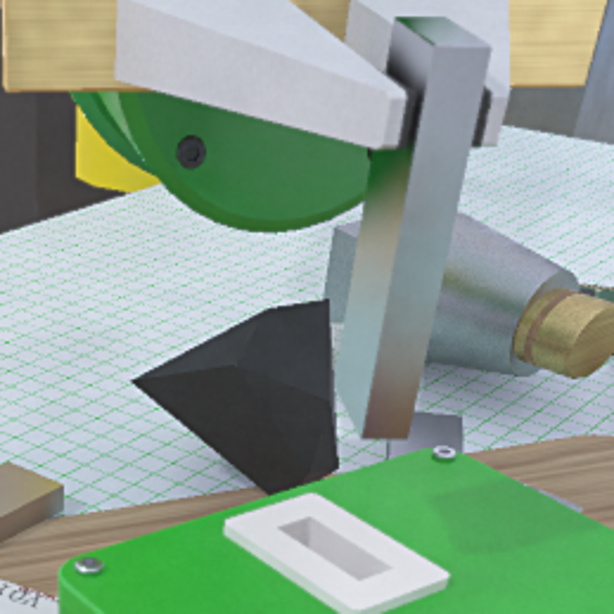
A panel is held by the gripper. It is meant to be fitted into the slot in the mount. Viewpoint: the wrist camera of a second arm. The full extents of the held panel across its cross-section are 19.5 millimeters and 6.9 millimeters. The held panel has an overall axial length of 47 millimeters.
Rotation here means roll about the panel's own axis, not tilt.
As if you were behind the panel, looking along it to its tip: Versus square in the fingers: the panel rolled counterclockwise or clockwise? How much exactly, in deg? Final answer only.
clockwise, 6°

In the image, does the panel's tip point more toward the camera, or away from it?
away
